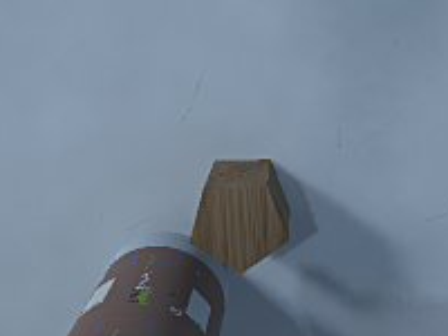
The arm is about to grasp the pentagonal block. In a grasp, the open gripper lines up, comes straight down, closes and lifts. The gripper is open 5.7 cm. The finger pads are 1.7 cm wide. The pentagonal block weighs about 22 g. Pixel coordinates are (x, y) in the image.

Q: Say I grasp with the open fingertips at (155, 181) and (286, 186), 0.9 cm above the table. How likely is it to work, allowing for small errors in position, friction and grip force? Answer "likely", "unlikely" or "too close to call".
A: too close to call
